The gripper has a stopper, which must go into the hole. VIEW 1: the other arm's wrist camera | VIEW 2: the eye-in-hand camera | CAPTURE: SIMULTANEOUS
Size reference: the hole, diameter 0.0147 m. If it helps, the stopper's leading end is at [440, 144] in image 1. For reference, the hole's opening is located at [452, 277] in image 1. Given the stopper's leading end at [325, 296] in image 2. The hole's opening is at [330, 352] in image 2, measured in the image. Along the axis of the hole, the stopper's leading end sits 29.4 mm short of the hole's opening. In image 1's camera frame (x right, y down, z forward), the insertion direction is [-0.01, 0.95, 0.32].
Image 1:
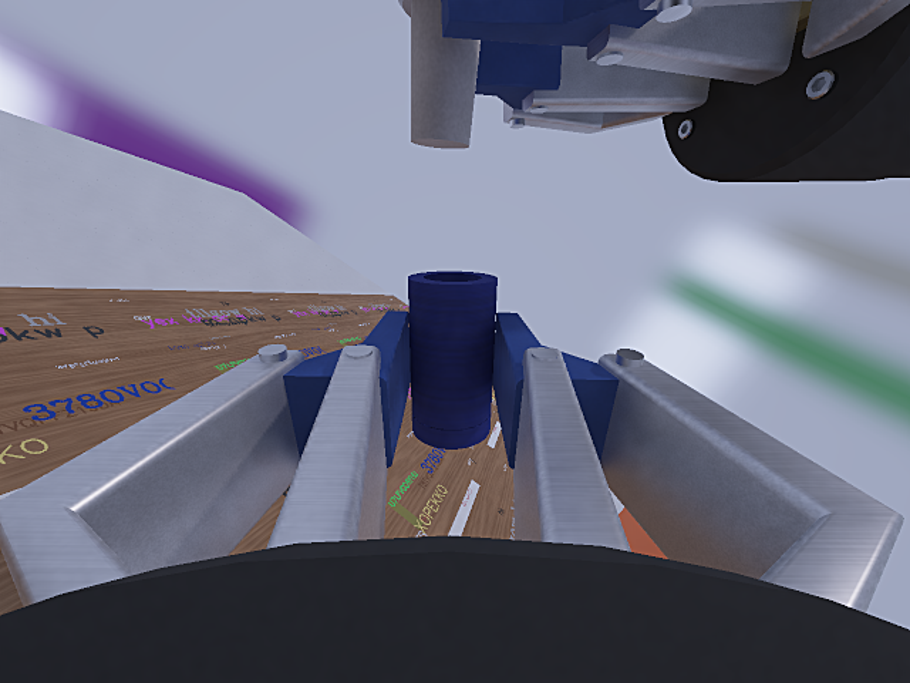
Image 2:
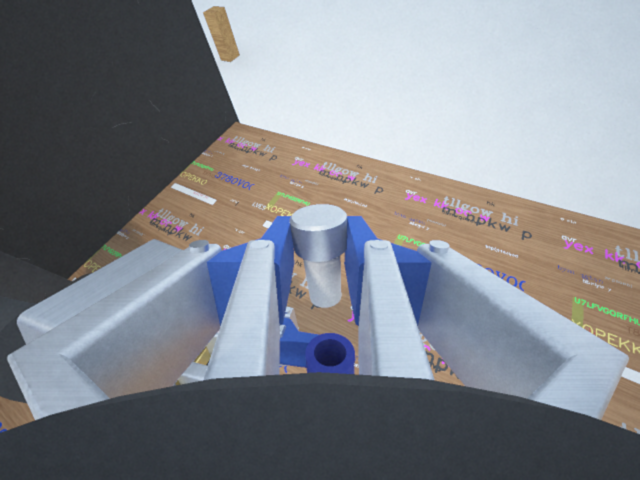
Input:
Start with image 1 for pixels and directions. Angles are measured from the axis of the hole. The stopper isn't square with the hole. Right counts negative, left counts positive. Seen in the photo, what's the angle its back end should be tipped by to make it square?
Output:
4°

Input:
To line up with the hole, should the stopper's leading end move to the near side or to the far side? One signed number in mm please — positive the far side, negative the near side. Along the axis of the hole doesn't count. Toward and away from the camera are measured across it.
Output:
2

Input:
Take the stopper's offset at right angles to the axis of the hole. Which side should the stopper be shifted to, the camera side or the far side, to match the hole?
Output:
The far side, 2 mm.

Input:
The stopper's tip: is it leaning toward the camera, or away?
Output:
away

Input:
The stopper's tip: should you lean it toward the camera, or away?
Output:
toward
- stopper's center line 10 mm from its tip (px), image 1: [443, 90]
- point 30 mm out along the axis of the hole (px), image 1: [454, 143]
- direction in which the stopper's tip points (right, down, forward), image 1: [-0.07, 0.93, 0.35]
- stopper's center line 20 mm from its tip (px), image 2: [321, 255]
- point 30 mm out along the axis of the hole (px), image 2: [329, 300]
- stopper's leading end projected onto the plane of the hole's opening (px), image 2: [326, 345]
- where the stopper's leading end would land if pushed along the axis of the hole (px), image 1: [440, 278]
